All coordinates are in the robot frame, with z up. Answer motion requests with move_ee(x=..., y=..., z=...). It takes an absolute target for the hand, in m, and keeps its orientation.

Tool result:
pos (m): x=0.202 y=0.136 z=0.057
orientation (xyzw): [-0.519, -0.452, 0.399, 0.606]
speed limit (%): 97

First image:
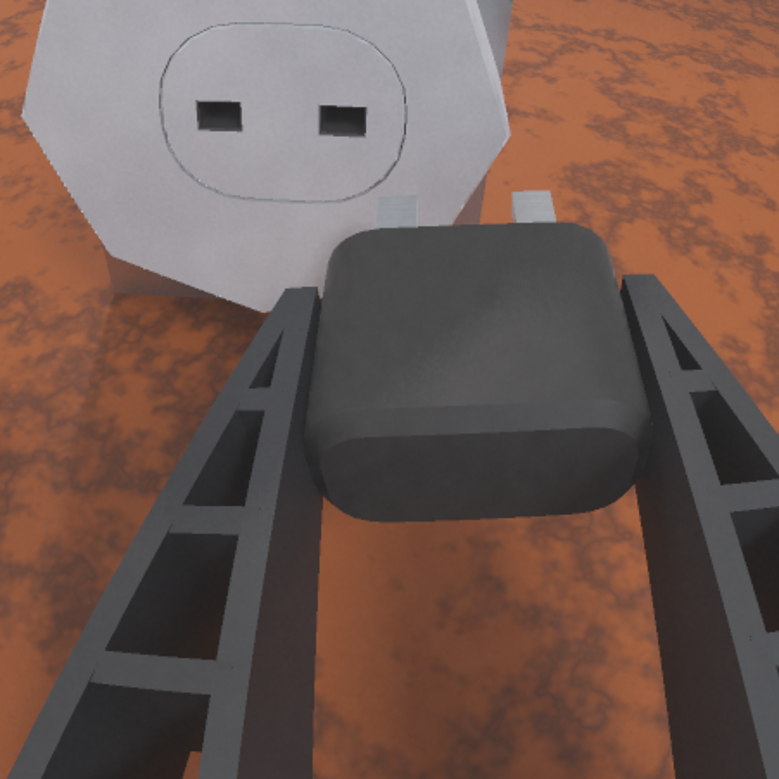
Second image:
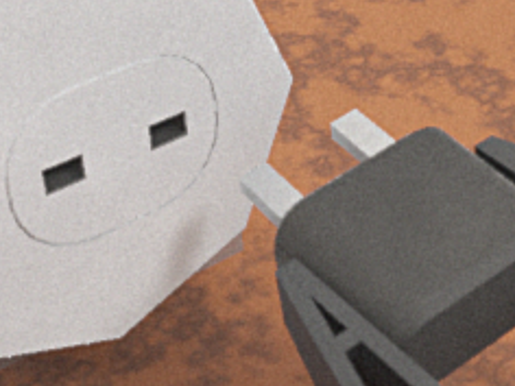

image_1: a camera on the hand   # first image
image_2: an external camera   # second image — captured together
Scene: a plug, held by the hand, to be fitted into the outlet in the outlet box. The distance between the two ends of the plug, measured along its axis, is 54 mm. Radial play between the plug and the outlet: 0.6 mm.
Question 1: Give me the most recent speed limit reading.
97%
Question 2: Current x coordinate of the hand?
0.202
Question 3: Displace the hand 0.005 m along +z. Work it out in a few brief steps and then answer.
Now at x=0.202 y=0.136 z=0.057
Move by x=0.000 y=0.000 z=0.005
x: 0.202 + 0.000 = 0.202
y: 0.136 + 0.000 = 0.136
z: 0.057 + 0.005 = 0.062
So: move_ee(x=0.202, y=0.136, z=0.062)
